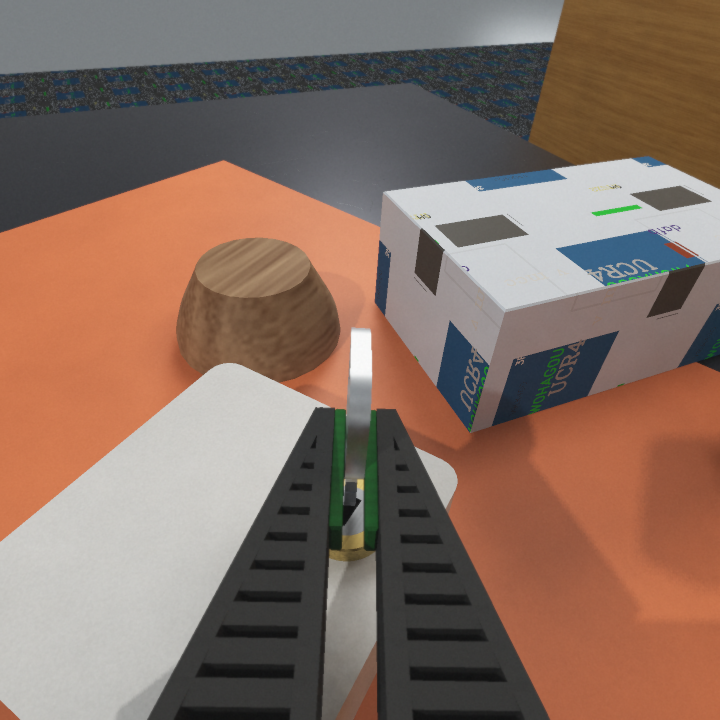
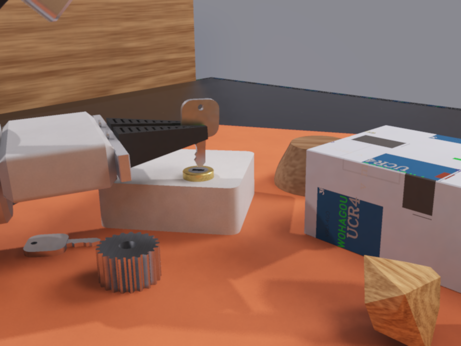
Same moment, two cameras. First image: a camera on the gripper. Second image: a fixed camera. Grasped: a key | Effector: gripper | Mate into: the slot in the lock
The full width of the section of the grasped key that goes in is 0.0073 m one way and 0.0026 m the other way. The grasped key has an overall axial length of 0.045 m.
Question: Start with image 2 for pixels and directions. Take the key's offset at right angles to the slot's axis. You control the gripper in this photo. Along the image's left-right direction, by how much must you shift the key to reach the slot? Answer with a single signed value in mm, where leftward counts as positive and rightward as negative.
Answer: +0.9 mm

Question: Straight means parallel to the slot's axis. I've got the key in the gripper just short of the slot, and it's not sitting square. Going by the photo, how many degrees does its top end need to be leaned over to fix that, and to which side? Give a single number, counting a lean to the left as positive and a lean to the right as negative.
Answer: 2°

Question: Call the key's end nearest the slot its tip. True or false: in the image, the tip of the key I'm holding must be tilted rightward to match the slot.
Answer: True
